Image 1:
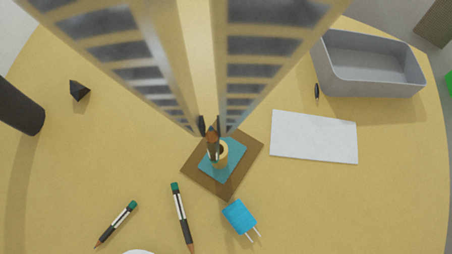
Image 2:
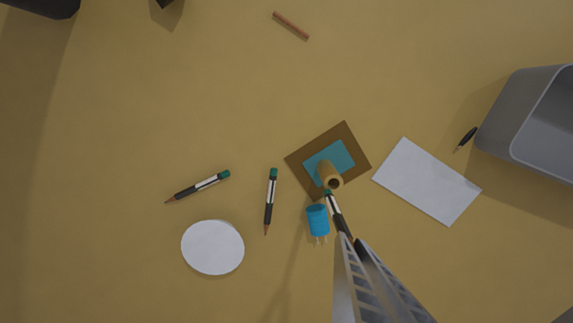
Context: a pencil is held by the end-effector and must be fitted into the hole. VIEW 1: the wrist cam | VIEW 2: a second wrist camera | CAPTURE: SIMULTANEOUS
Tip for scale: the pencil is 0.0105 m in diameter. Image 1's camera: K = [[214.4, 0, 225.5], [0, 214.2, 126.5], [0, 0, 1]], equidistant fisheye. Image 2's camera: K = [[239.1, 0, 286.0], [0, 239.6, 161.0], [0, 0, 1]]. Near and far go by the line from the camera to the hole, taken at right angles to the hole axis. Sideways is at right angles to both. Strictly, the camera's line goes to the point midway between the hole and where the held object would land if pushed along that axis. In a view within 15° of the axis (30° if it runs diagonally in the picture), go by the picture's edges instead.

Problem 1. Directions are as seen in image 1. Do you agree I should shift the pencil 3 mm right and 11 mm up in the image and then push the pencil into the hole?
Not yet. Tilt the pencil's back end 2° up in the image, pivoting on its leading end. Then make that move, and push it straight in.
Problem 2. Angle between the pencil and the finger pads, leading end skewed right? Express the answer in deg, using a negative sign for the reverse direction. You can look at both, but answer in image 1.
-2
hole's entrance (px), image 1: (217, 149)
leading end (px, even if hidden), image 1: (214, 158)
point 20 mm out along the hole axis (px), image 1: (216, 144)
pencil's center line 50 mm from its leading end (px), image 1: (213, 148)
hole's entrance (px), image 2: (333, 183)
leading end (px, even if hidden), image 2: (327, 192)
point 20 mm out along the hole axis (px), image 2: (337, 190)
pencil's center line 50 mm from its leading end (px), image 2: (336, 216)
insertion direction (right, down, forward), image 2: [-0.01, -0.27, 0.96]
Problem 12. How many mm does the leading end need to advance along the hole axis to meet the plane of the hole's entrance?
Can't tell exactly at this size: roughly 0 to 24 mm. A closer look would help.
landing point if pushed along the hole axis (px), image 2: (326, 191)
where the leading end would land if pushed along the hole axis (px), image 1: (214, 159)
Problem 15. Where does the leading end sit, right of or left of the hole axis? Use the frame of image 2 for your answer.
left
